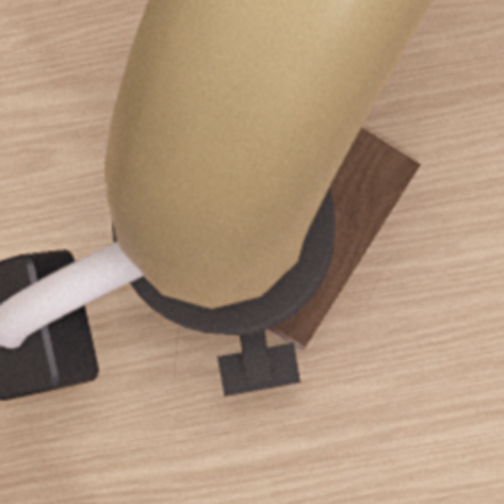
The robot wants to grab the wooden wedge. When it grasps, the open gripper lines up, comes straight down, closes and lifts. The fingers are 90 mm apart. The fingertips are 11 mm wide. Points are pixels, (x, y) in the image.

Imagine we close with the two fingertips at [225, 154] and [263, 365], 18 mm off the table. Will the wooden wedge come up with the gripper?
No.
